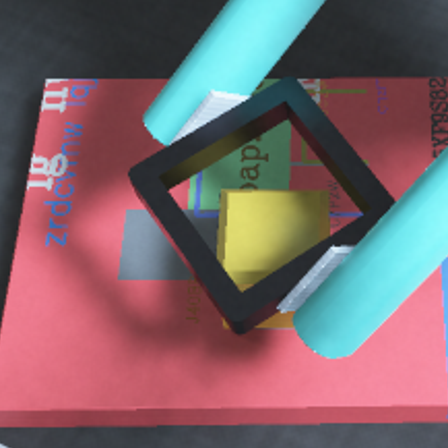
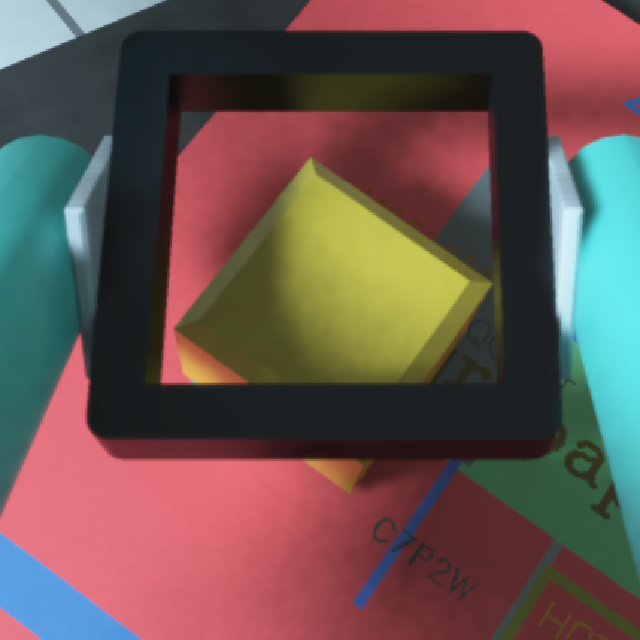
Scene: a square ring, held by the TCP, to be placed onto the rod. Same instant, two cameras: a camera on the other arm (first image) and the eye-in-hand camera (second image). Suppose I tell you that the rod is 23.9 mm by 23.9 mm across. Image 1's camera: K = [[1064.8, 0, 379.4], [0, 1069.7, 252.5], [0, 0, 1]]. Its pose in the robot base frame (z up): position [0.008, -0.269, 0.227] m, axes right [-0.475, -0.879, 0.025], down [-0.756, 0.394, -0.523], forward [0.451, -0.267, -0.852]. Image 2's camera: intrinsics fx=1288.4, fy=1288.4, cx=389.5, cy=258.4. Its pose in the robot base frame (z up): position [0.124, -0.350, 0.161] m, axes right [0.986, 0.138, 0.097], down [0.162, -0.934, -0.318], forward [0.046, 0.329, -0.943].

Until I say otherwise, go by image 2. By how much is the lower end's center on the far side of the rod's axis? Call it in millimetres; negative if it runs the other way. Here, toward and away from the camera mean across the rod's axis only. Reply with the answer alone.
1

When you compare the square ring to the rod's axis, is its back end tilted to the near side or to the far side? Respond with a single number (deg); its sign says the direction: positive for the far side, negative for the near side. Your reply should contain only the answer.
4

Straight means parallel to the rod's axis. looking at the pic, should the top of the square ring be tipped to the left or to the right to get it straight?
right

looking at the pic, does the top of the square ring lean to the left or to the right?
left

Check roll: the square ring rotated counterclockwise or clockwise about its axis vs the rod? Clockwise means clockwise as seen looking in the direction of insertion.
Counterclockwise

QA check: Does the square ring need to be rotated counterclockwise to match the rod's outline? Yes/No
No
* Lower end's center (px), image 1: [267, 209]
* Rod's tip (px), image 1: [272, 230]
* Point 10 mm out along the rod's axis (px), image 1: [269, 204]
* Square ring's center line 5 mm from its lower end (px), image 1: [265, 197]
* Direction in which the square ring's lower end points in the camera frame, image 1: [-0.02, 0.41, 0.91]
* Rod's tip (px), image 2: [337, 299]
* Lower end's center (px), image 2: [331, 252]
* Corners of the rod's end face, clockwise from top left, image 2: [315, 174], [470, 281], [359, 434], [199, 319]
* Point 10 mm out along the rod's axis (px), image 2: [343, 269]
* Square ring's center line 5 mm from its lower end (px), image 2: [329, 231]
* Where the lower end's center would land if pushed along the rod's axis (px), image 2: [325, 286]
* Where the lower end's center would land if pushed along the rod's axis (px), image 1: [270, 237]

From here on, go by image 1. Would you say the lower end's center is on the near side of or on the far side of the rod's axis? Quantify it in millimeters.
2 mm to the near side

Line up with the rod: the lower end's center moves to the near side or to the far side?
Far side
